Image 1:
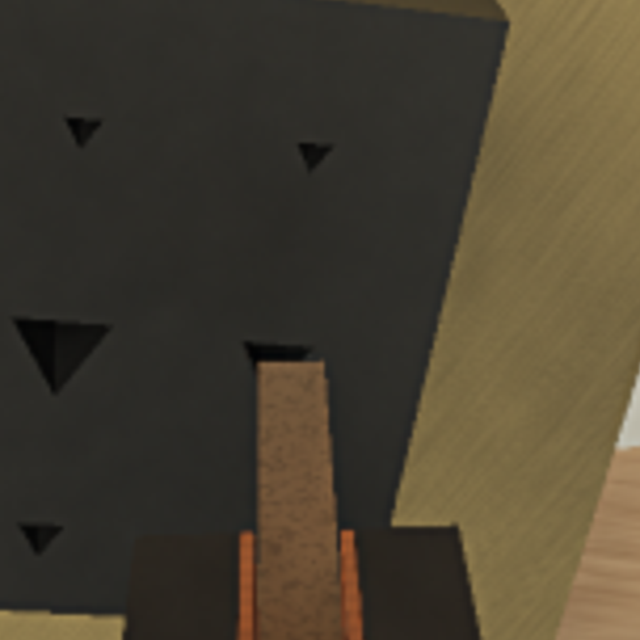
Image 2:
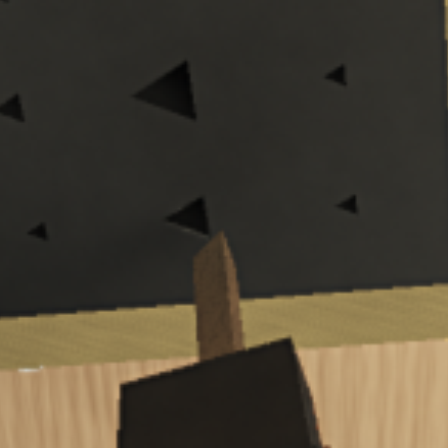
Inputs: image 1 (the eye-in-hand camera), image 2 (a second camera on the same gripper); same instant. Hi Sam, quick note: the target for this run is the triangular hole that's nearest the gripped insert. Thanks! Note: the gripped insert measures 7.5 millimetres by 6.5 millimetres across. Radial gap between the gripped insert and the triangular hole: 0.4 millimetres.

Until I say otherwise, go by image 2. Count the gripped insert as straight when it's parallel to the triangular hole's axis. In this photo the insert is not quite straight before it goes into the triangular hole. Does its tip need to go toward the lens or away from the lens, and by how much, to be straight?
Toward the lens, 7°
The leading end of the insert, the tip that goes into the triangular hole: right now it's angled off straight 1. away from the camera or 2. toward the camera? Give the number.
1
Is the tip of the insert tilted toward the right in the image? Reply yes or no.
no
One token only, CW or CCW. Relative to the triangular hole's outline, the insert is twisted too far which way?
CCW
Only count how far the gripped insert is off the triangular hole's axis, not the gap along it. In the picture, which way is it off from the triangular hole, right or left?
right
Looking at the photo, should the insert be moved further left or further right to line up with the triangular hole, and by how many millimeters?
Further left, 5 mm
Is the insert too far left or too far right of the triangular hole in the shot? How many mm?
Right, 5 mm
